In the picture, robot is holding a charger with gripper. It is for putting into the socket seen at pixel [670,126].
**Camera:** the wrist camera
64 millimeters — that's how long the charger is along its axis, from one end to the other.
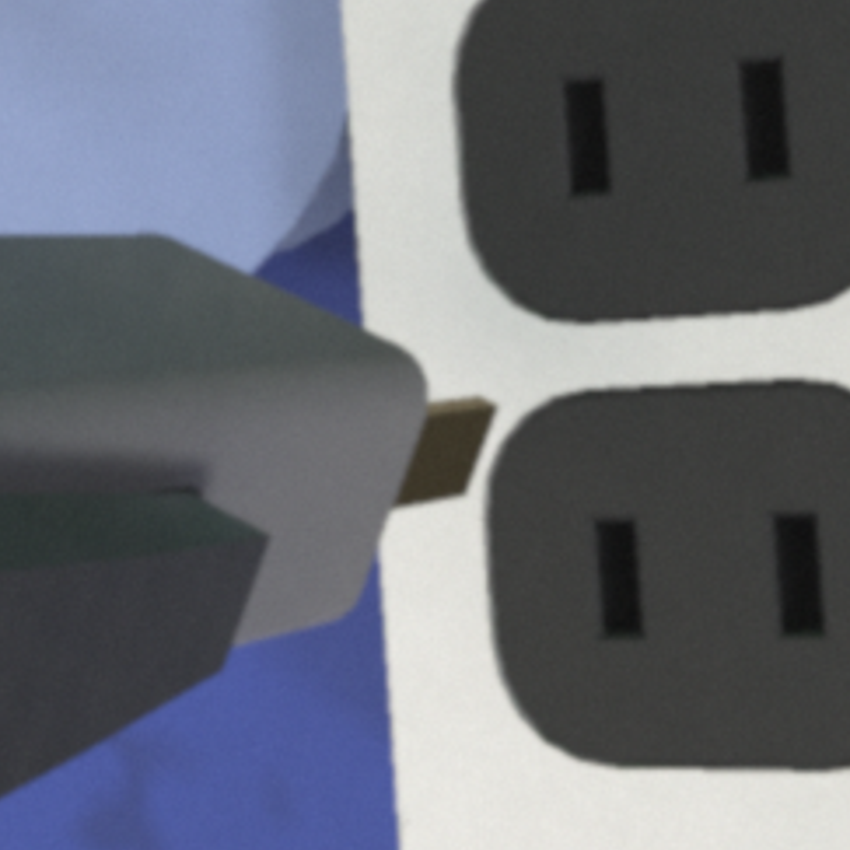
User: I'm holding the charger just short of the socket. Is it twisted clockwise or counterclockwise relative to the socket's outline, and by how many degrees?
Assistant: Clockwise, 26.3 degrees.
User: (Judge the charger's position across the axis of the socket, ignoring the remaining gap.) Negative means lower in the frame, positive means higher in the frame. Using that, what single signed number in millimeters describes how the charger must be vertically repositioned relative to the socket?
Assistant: +18 mm
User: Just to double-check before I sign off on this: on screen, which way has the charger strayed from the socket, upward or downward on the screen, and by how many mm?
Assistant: Downward, 18 mm
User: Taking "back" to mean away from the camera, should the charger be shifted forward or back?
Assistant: forward
